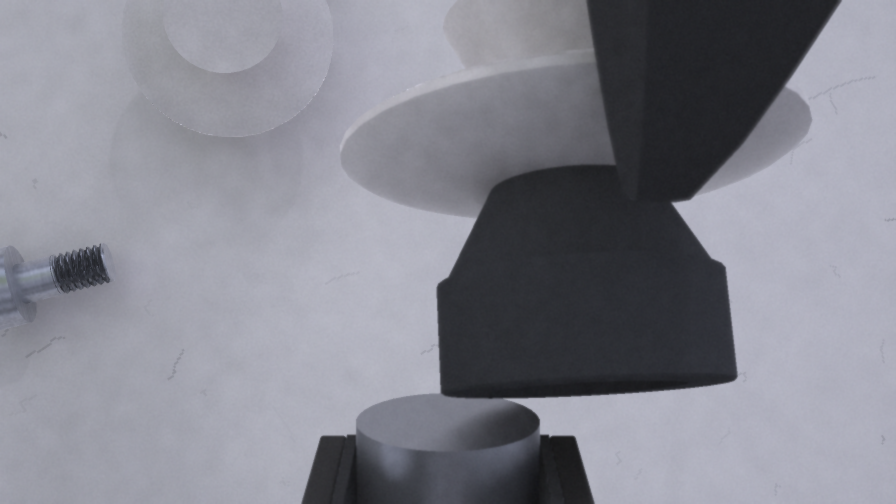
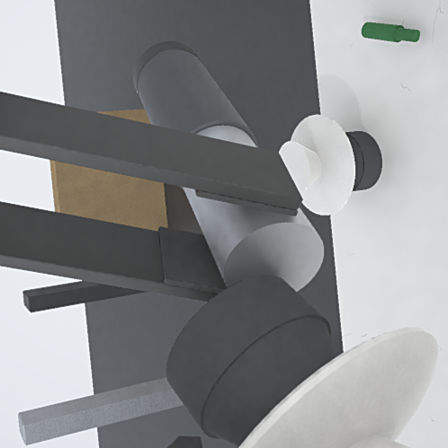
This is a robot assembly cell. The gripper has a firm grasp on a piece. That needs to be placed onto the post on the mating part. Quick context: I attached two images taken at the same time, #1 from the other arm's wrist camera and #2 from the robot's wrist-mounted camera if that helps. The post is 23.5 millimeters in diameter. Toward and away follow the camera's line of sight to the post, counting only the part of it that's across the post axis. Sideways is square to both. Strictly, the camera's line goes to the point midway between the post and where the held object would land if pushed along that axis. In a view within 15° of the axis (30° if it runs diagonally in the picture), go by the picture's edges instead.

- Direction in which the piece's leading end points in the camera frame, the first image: [0.04, 0.98, -0.21]
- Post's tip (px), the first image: (448, 419)
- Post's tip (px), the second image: (274, 264)
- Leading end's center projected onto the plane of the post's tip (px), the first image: (585, 437)

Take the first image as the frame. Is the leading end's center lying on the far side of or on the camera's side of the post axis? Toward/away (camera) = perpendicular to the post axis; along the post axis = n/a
Camera's side

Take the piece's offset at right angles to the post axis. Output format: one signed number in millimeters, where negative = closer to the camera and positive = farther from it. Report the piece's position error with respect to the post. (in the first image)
-5.6
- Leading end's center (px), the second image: (230, 335)
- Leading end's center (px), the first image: (586, 388)
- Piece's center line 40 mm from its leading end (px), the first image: (562, 76)
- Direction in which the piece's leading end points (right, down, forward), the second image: [-0.50, -0.50, 0.71]
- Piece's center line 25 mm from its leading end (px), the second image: (309, 425)
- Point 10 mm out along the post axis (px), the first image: (448, 343)

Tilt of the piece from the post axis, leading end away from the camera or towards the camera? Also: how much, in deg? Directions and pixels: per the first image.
Towards, 20 degrees

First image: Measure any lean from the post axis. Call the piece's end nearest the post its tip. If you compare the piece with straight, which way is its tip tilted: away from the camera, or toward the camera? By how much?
Toward the camera, 20 degrees
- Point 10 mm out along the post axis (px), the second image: (291, 296)

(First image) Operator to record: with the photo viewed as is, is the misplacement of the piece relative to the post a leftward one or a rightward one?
Rightward
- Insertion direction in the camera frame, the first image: [0.00, 0.99, 0.13]
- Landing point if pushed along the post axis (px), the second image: (222, 315)

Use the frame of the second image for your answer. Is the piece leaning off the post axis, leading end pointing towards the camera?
Yes

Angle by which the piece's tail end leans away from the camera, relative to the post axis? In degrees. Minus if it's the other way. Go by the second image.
11
